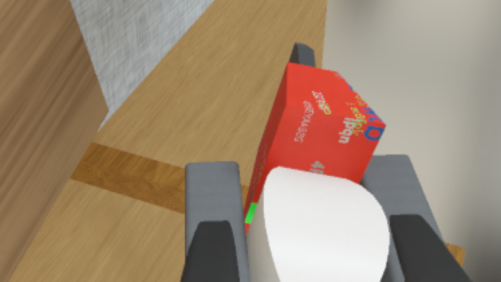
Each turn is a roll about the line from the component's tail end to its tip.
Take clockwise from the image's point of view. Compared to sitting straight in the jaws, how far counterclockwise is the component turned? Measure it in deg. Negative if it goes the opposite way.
-14
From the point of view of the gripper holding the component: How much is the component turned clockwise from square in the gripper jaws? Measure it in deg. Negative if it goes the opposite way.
14
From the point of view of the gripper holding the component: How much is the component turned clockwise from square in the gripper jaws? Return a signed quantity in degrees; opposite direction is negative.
14
